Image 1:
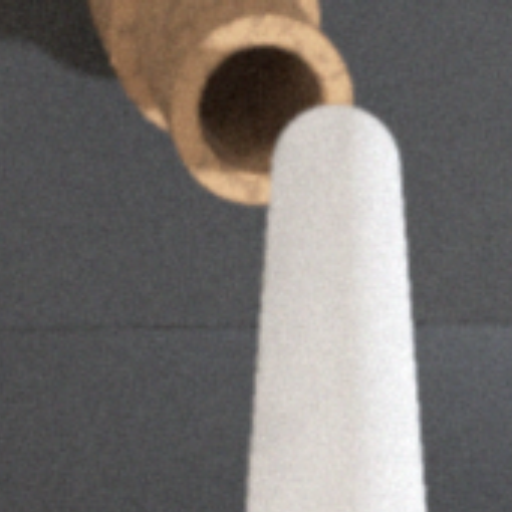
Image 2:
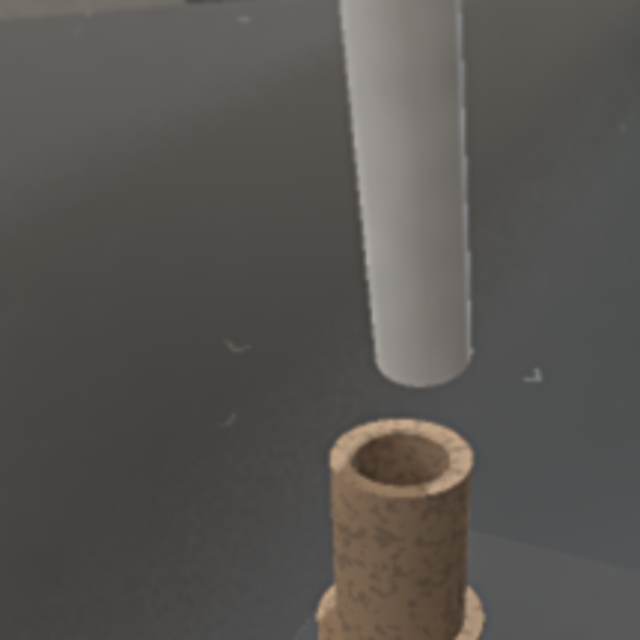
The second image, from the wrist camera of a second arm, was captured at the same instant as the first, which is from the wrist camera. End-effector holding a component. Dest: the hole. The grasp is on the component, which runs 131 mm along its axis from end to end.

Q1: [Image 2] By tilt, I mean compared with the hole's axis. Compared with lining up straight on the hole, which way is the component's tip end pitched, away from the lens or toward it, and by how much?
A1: Away from the lens, 12°
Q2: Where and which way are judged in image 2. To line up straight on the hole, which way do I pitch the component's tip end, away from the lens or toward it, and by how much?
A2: Toward the lens, 12°
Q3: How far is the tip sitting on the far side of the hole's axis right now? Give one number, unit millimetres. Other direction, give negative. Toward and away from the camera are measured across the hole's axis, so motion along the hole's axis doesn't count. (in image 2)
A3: 3.0
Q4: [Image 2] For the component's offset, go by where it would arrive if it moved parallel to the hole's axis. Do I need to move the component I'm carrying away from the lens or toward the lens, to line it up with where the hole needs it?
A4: I need to move it toward the lens.
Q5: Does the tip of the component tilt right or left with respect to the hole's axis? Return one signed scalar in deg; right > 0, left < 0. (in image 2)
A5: 4
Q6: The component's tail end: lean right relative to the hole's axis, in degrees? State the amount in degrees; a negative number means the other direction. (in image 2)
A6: -4
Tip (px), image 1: [335, 169]
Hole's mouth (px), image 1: [262, 112]
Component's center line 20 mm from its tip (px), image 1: [335, 275]
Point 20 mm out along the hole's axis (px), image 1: [317, 204]
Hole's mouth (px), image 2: [401, 456]
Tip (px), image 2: [423, 354]
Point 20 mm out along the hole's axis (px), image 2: [402, 278]
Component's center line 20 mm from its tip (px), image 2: [412, 184]
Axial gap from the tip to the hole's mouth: 10.3 mm
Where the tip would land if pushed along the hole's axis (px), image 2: [422, 441]
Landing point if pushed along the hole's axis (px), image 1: [306, 123]
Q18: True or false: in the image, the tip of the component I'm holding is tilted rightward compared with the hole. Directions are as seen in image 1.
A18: True
